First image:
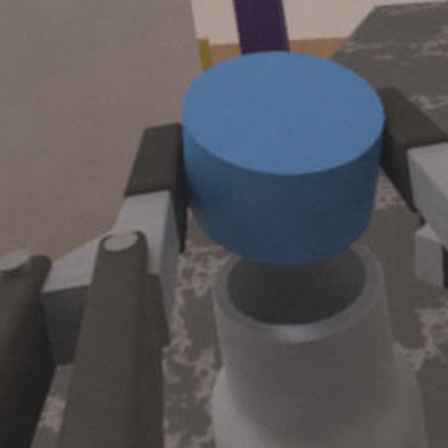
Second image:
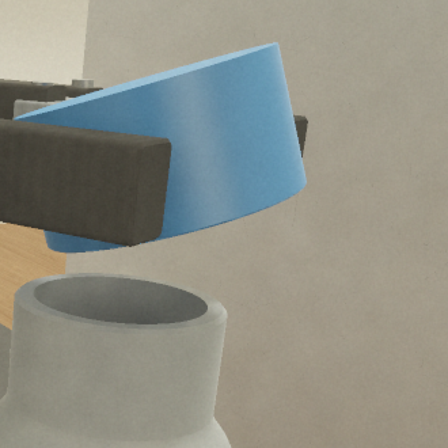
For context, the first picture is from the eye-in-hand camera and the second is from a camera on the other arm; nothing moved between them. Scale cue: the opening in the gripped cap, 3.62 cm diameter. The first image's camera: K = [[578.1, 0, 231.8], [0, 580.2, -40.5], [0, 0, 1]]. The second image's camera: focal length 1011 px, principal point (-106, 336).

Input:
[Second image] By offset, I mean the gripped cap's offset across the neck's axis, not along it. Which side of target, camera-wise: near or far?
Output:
Near.
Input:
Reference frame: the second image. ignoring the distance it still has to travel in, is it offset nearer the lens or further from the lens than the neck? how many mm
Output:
nearer the lens, 3.4 mm
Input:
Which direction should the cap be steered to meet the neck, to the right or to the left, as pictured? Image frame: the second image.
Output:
It should be steered to the left.
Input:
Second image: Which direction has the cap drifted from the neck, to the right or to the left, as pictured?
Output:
It has drifted to the right.
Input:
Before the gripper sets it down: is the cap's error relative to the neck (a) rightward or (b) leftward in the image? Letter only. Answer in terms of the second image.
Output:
a
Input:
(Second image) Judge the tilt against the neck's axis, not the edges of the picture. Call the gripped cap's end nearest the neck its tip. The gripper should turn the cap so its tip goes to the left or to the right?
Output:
So the tip goes to the left.
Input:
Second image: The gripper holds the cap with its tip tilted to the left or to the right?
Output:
The tip is tilted to the right.
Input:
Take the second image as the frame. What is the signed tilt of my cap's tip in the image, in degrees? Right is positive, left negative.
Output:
19.0°
